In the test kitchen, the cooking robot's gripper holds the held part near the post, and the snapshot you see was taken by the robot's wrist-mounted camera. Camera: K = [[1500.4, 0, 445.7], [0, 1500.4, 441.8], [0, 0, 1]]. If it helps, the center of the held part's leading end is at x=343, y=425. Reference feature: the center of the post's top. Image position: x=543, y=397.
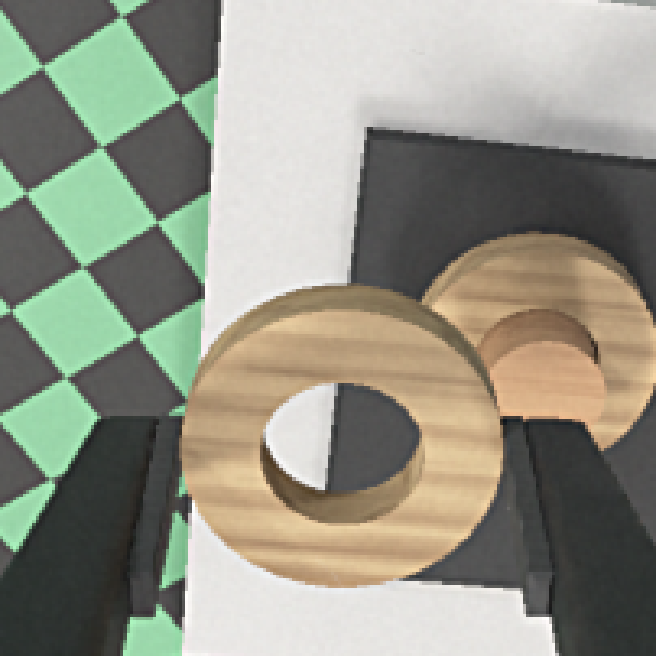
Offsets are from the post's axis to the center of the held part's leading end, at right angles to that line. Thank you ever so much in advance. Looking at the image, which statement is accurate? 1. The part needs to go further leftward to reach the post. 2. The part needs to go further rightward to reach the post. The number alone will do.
2
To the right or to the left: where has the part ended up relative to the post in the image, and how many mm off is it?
To the left, 23.4 mm
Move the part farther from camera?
Yes
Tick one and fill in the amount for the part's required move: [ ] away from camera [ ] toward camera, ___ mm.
Away from camera, 15.8 mm
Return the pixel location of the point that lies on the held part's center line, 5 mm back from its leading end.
x=342, y=448
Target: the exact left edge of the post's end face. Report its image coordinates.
x=481, y=405
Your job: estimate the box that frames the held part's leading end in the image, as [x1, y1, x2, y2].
[187, 282, 497, 553]
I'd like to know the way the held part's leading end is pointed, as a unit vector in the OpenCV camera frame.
[-0.05, -0.50, 0.86]
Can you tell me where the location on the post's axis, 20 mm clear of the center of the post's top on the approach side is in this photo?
x=562, y=479
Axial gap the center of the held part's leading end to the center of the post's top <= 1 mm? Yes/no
no
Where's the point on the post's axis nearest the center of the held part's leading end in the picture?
x=572, y=521
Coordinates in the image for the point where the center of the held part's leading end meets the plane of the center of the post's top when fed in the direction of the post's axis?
x=343, y=308
